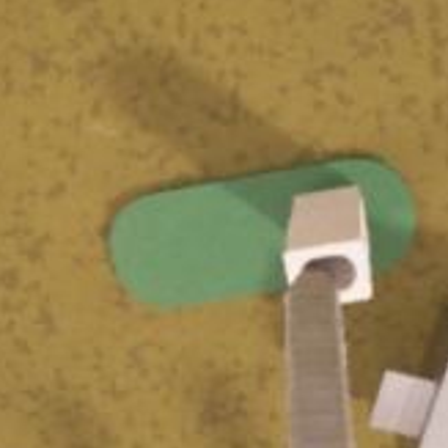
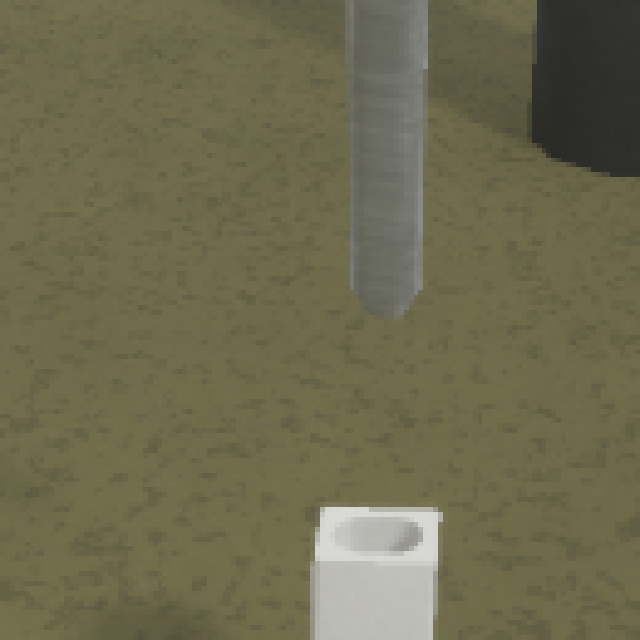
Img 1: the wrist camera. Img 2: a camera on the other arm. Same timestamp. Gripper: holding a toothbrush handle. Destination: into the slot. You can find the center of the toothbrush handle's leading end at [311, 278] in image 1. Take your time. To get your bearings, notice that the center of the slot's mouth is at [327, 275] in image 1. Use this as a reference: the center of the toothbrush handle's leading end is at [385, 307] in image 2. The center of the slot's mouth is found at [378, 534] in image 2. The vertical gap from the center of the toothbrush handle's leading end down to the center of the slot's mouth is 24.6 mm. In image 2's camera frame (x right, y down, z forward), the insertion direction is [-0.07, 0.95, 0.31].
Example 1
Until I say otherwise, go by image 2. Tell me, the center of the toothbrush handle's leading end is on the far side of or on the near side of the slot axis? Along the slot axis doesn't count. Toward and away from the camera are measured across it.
far side
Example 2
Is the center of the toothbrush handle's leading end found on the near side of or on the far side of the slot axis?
far side
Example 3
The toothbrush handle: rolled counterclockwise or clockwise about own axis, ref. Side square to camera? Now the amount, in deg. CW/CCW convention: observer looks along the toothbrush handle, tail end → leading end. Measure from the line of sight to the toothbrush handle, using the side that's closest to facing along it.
Unclear from this view: probably between 19 degrees clockwise and 10 degrees counterclockwise. I'd look again from closer, or from another side.
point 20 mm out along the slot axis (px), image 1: [326, 317]
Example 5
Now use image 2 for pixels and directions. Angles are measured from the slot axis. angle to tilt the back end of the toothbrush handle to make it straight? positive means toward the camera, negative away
-22°
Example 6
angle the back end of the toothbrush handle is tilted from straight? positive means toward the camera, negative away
+22°
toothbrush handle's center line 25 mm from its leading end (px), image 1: [318, 402]
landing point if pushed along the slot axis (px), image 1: [315, 230]
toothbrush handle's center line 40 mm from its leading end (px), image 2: [387, 38]
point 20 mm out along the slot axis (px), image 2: [384, 379]
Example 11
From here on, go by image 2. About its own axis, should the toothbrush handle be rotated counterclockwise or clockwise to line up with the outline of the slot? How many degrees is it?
counterclockwise, 10 degrees
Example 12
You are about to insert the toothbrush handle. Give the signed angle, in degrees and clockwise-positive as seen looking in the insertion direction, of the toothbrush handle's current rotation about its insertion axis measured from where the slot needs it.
+10°
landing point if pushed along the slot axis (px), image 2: [377, 493]
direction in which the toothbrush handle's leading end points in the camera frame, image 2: [-0.08, 0.77, 0.64]
